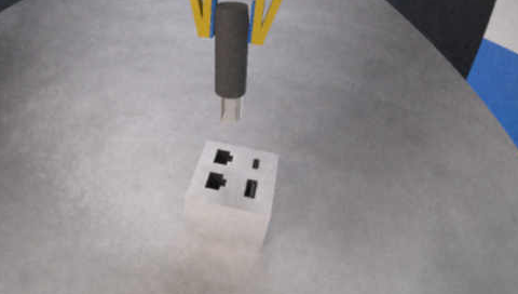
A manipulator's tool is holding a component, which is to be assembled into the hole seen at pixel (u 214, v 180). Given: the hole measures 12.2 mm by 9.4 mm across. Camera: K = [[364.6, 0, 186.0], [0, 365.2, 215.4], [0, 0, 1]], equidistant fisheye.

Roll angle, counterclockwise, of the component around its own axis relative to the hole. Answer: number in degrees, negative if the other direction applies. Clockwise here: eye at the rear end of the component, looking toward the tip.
1

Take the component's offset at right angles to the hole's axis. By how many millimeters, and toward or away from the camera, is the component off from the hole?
21.3 mm away from the camera.

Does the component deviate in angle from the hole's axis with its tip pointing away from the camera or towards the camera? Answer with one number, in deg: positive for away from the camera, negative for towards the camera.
0

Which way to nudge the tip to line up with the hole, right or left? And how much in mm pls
left, 4.1 mm

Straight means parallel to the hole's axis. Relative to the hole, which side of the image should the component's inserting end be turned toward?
Left

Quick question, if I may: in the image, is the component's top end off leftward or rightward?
It is off 4° leftward.

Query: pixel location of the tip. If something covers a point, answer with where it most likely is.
(229, 117)

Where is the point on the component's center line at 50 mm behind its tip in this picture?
(231, 19)

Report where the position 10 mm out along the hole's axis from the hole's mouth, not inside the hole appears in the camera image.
(215, 165)

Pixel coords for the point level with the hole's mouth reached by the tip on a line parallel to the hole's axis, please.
(225, 154)
